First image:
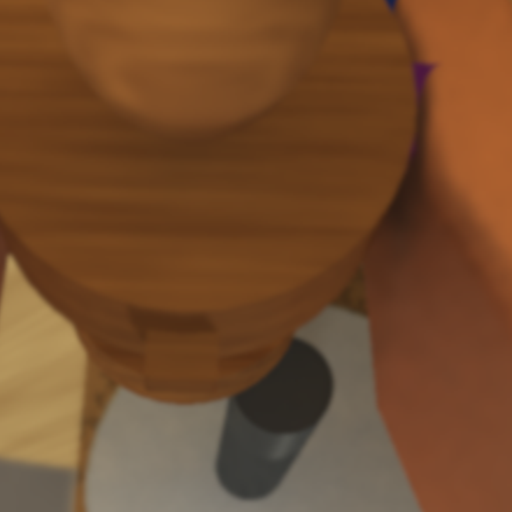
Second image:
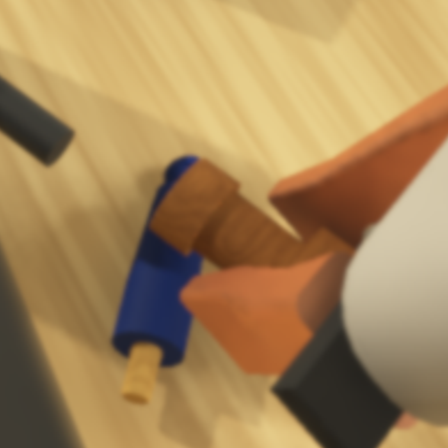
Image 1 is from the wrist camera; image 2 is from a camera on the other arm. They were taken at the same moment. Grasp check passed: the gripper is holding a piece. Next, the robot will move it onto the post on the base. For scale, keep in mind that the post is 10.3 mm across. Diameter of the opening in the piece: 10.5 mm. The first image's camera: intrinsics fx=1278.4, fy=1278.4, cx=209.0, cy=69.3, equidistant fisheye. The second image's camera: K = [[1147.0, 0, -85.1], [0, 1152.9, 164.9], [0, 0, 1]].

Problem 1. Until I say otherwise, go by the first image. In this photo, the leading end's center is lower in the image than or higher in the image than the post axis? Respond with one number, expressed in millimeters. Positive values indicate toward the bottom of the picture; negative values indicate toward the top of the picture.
-2.9
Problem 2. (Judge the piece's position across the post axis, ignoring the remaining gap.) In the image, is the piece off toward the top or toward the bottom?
Top
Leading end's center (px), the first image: (185,289)
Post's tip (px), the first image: (283,384)
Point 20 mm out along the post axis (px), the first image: (301,338)
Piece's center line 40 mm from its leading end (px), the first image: (190,86)
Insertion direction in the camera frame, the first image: [-0.02, 0.43, 0.90]
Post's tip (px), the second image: (60,148)
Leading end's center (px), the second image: (177,193)
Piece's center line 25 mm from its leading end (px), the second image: (273,264)
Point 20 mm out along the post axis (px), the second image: (132,203)
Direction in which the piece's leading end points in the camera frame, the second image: [-0.74, -0.59, 0.34]
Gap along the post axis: 25.0 mm
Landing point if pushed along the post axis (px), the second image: (87,126)
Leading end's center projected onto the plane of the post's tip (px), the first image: (183,356)
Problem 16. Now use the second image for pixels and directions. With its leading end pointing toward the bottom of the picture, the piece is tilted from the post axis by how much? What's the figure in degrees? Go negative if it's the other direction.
0.0
